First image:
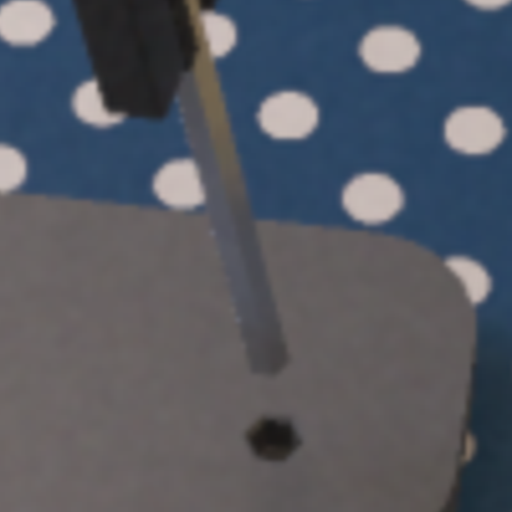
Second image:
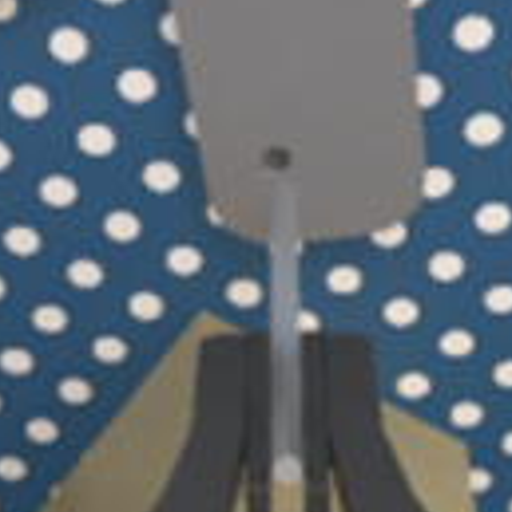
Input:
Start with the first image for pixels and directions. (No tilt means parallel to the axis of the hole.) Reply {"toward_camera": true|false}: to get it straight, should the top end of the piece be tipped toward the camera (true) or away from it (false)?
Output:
{"toward_camera": true}

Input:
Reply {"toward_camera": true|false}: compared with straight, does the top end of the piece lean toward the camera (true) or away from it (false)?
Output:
{"toward_camera": false}

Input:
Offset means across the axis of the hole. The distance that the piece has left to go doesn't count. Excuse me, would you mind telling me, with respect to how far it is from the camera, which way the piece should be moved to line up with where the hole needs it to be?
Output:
Nearer the camera

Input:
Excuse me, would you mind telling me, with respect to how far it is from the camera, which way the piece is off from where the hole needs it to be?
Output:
Too far from the camera

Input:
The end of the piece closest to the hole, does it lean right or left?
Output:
It leans right.

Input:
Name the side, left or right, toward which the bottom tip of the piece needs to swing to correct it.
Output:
left

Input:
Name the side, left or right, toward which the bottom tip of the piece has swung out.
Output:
right
